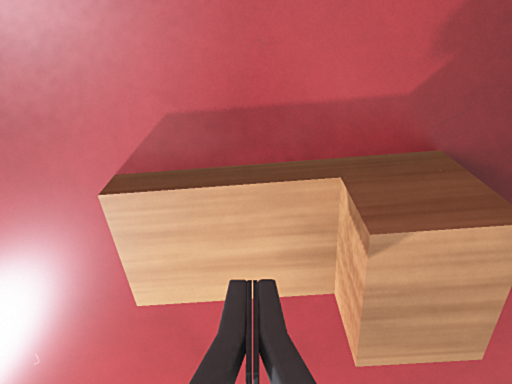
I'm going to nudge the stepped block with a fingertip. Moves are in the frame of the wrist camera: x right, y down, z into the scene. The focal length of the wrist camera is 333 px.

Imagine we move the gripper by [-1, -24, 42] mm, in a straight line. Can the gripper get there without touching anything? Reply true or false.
false

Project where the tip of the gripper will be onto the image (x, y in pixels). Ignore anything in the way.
[252, 208]

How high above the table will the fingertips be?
-4 mm

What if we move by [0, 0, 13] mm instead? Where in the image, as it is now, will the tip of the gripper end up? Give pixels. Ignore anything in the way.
[252, 280]

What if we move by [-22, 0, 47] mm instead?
[206, 260]

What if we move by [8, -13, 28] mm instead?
[272, 237]

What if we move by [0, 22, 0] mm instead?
[252, 363]

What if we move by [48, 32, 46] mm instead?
[359, 332]

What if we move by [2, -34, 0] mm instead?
[259, 183]

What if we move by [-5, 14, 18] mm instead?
[238, 314]
